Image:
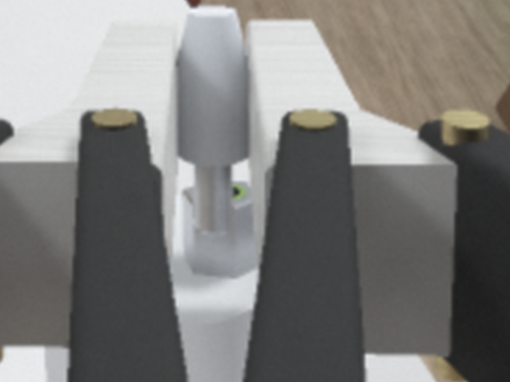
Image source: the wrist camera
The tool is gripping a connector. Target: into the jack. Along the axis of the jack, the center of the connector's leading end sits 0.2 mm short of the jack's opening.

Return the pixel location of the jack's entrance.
[221, 192]
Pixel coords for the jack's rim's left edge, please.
[202, 192]
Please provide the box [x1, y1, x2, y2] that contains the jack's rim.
[202, 185, 240, 199]
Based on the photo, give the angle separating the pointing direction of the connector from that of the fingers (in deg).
96 degrees
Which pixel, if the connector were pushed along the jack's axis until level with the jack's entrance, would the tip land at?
[213, 231]
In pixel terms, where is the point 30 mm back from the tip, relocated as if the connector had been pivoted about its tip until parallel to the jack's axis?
[208, 19]
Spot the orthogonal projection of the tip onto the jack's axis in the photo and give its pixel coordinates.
[221, 190]
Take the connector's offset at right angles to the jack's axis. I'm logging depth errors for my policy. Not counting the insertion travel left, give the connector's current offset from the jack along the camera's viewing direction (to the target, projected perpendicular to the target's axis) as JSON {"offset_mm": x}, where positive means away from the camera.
{"offset_mm": -15}
